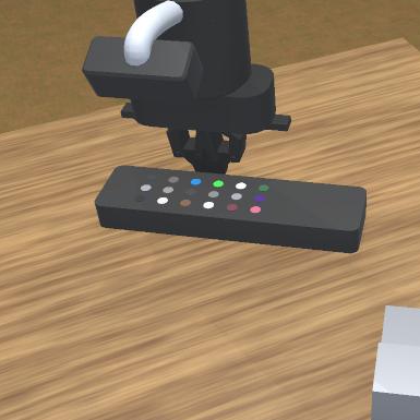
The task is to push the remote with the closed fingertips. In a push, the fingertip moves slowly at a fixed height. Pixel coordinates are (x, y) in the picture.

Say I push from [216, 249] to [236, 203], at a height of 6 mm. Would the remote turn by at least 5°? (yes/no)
no
